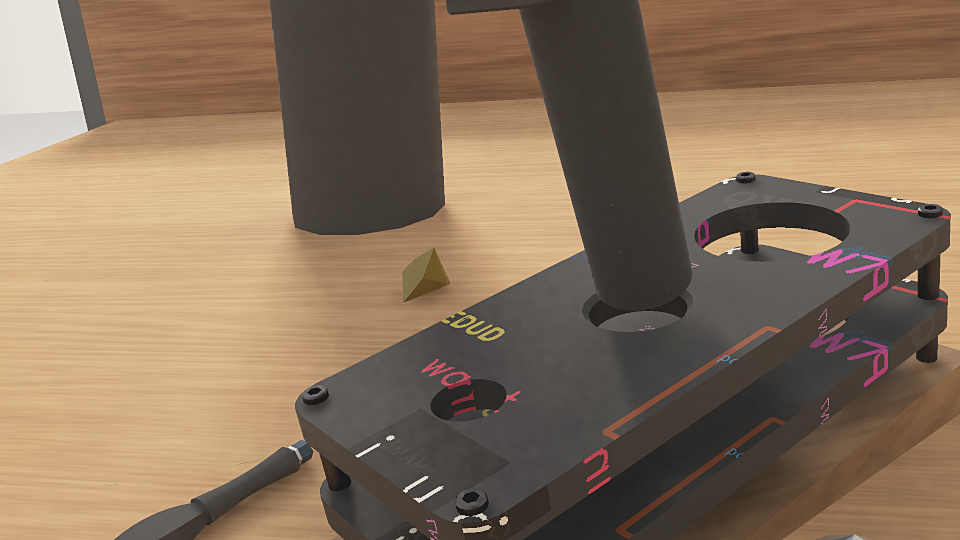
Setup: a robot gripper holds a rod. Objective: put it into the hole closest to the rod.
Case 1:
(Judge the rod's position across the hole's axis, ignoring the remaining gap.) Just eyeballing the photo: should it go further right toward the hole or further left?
It should go further left.
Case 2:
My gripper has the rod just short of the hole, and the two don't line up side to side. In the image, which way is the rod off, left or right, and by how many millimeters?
Right, 2.0 mm
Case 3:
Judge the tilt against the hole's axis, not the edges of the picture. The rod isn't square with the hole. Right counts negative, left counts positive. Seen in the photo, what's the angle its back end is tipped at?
6°
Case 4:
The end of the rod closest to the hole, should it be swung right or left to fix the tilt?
It should be swung left.
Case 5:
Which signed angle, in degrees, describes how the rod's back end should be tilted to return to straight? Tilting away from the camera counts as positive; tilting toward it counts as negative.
+12°
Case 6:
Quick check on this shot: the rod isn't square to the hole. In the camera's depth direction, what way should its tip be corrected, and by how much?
Toward the camera, 12°
